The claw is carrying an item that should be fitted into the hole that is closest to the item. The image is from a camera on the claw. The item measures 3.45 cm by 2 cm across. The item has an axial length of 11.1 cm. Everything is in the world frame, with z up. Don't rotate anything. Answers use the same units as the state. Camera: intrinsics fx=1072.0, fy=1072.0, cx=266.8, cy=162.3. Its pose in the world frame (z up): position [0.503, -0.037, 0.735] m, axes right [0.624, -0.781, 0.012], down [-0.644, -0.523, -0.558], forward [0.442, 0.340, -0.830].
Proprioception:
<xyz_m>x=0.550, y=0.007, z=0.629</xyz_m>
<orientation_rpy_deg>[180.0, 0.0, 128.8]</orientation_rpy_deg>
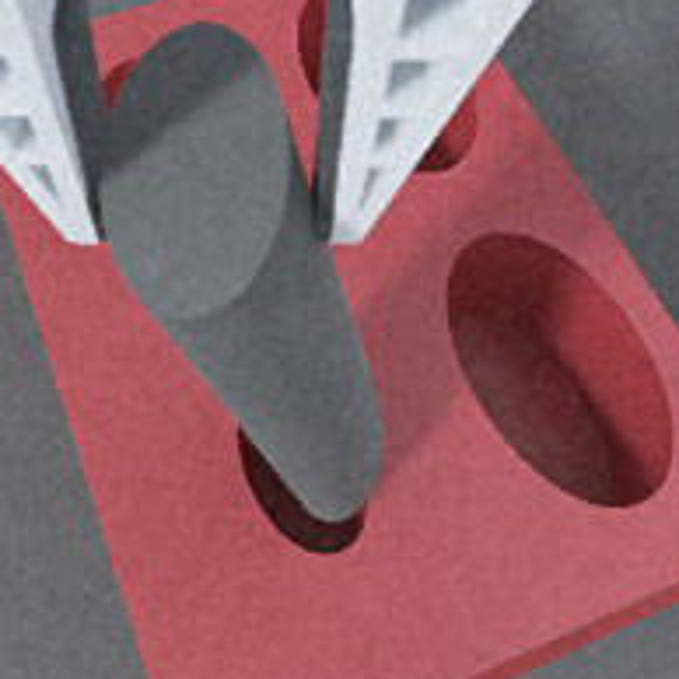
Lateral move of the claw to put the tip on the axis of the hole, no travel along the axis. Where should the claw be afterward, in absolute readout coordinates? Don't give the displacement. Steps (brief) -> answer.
Now at x=0.550, y=0.007, z=0.629
Move by x=-0.007, y=0.001, z=0.000
x: 0.550 - 0.007 = 0.543
y: 0.007 + 0.001 = 0.008
z: 0.629 + 0.000 = 0.629
Answer: x=0.543, y=0.008, z=0.629
